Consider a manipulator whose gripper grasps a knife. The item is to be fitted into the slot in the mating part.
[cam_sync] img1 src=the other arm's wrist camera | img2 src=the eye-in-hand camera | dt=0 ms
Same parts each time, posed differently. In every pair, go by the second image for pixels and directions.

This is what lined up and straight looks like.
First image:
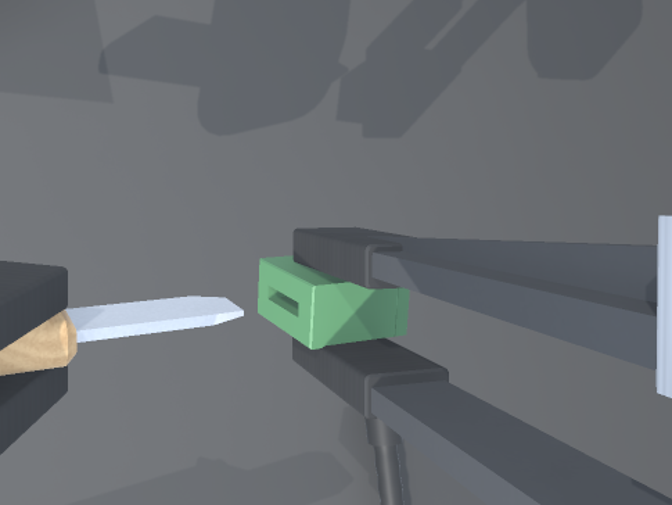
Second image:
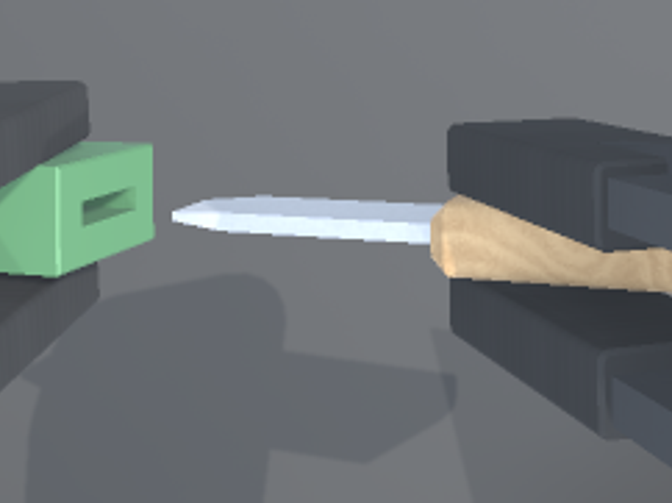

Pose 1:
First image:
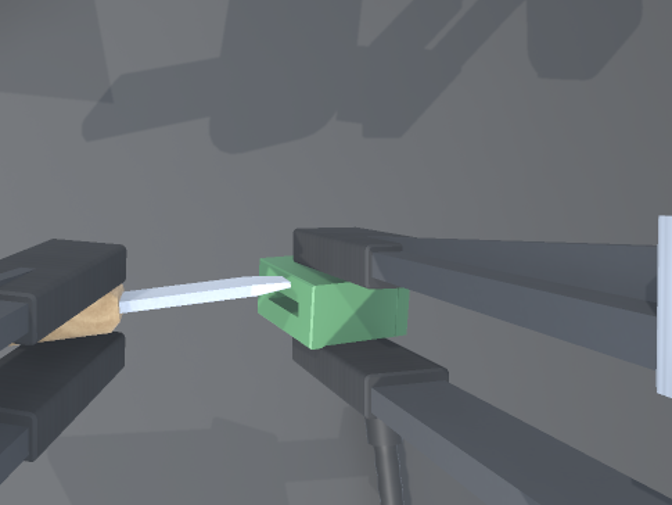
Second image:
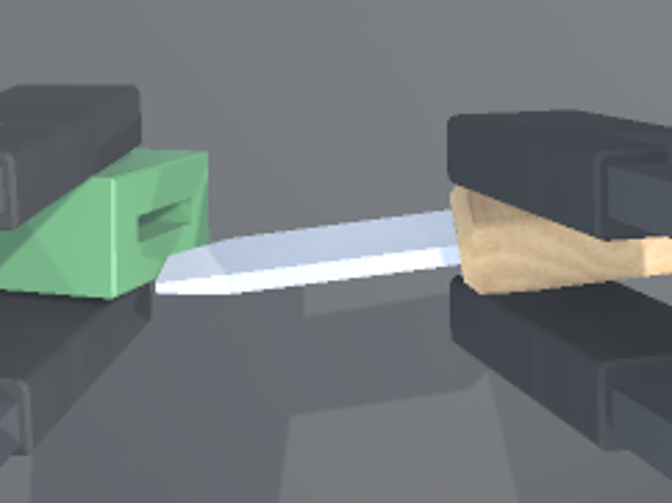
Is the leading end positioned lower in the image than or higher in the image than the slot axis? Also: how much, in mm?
lower, 6.7 mm

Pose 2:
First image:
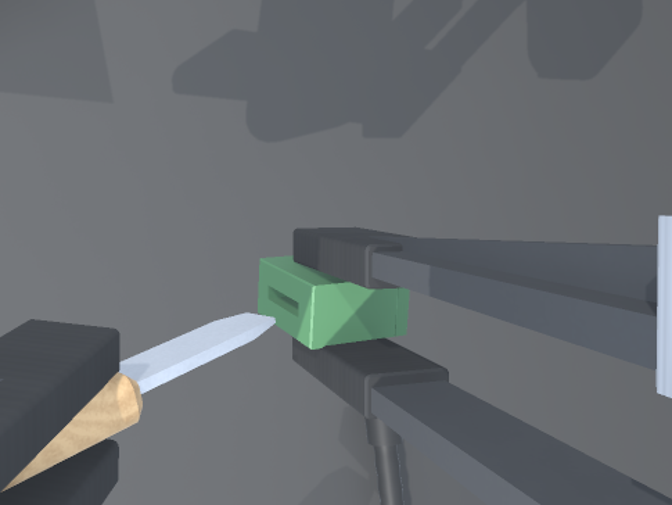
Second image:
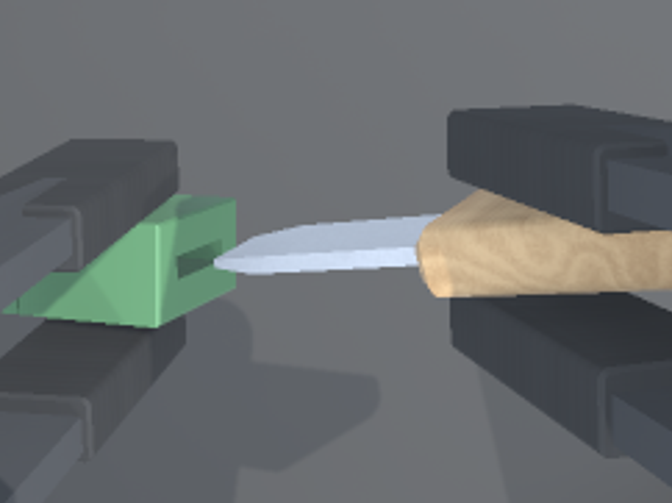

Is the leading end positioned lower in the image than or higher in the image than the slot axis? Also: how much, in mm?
higher, 1.3 mm

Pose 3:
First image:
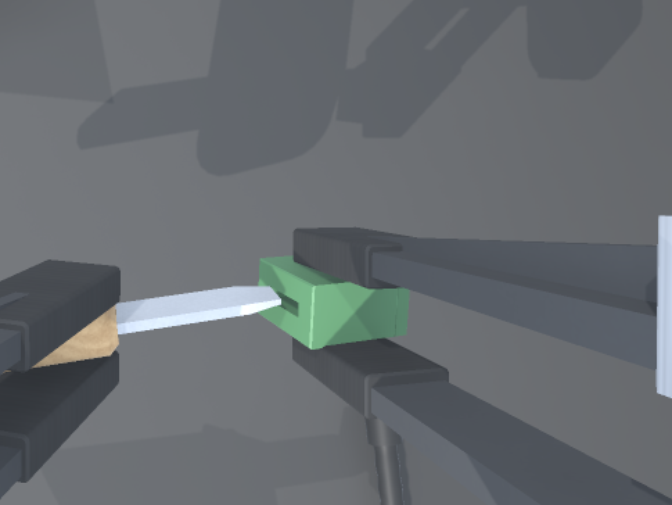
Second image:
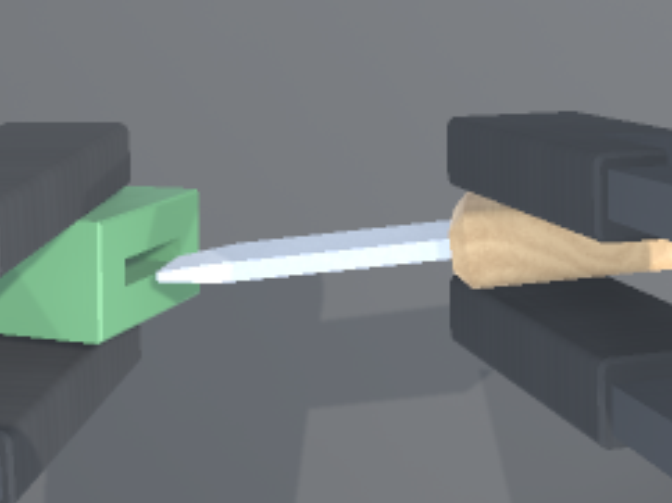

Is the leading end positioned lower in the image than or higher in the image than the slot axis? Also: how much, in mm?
lower, 0.9 mm

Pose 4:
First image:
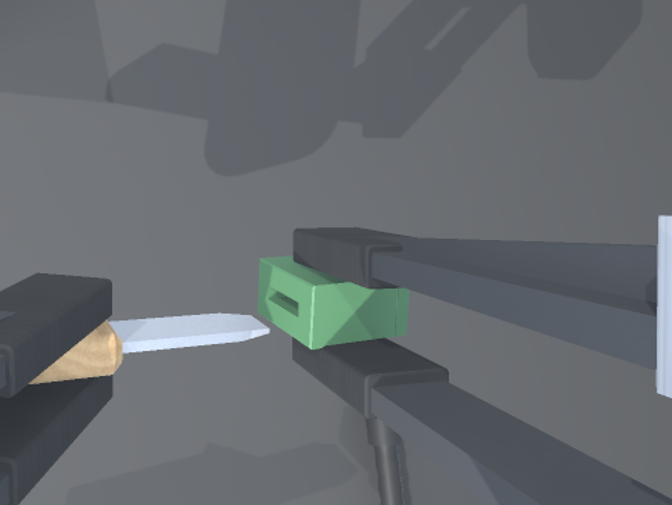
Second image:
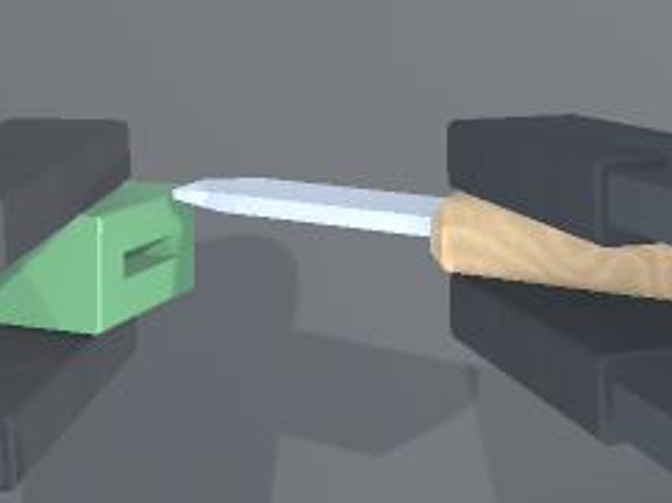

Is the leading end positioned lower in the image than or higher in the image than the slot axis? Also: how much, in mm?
higher, 9.1 mm

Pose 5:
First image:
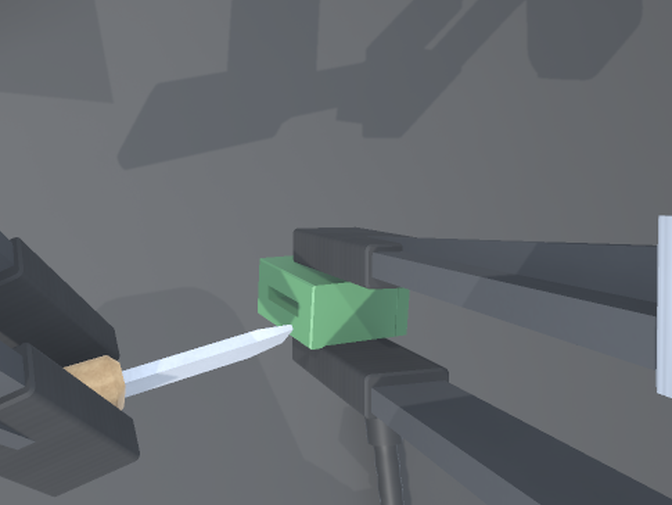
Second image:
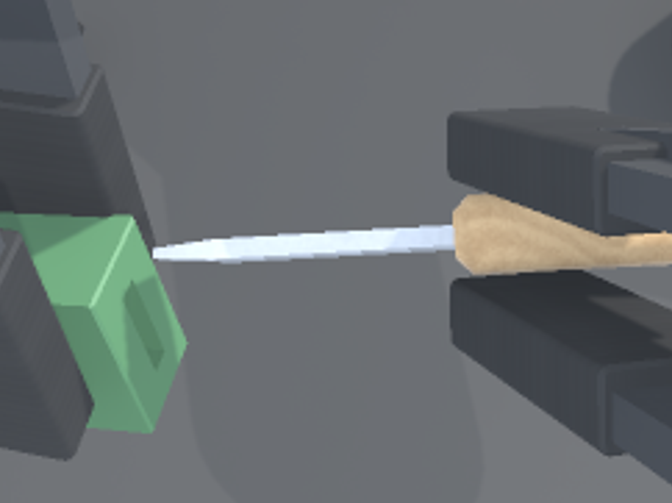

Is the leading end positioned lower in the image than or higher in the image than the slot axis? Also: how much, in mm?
higher, 8.9 mm
